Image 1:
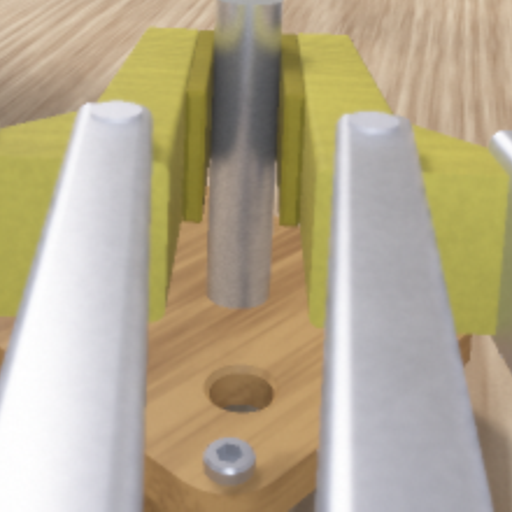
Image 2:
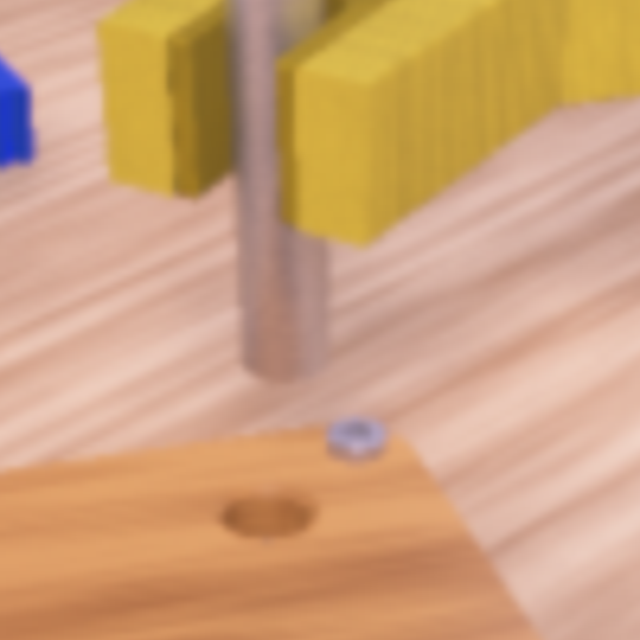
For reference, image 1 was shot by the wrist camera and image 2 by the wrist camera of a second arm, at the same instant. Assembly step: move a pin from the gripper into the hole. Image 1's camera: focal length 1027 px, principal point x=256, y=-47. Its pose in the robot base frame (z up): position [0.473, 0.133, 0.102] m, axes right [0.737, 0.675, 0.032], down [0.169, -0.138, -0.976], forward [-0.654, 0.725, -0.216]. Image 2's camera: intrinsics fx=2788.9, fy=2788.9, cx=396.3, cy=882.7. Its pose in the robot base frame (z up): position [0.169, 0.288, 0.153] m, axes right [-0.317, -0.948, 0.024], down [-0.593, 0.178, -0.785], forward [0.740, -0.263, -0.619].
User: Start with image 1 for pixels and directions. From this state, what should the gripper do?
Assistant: Swing the pin's upper end 3° closer to the camera, pivoting on its lower end. Move the pin 0.9 mm right and 2.1 mm farther from the camera. Then push it straight in.
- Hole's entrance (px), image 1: x=241, y=387
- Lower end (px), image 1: x=237, y=292
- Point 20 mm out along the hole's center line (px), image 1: x=246, y=251
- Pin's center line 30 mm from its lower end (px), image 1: x=246, y=67
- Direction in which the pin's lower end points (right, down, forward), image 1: [-0.04, 0.98, 0.17]
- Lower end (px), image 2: x=285, y=360
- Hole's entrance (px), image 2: x=266, y=511
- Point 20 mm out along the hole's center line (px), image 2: x=265, y=320
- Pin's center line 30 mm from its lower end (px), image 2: x=275, y=50
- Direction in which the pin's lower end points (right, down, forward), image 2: [0.00, 0.76, 0.65]
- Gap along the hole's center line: 15.3 mm
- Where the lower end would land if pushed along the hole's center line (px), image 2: x=285, y=504
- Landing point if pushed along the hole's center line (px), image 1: x=234, y=397
